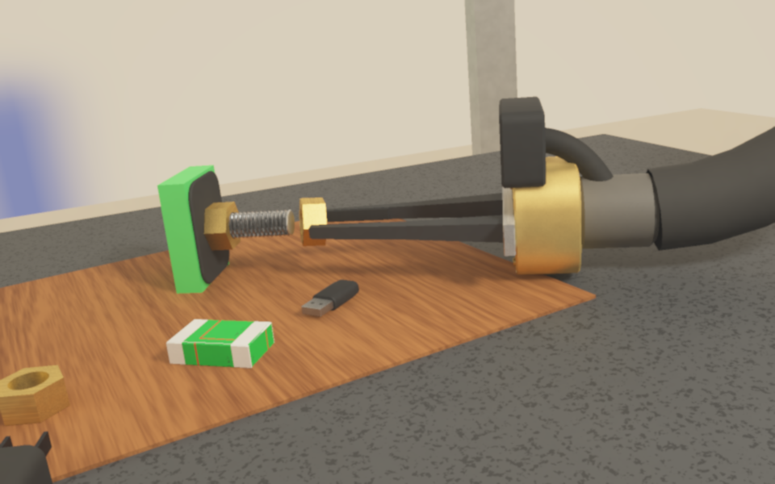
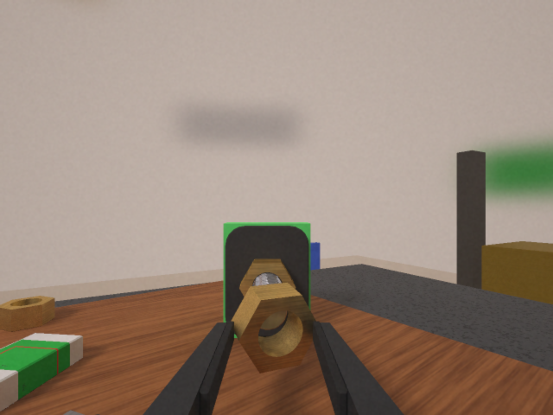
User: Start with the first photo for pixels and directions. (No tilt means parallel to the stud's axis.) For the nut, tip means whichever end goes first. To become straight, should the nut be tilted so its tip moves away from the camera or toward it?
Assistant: It should be tilted so its tip moves away from the camera.
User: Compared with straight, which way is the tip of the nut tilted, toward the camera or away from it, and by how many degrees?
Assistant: Toward the camera, 19°
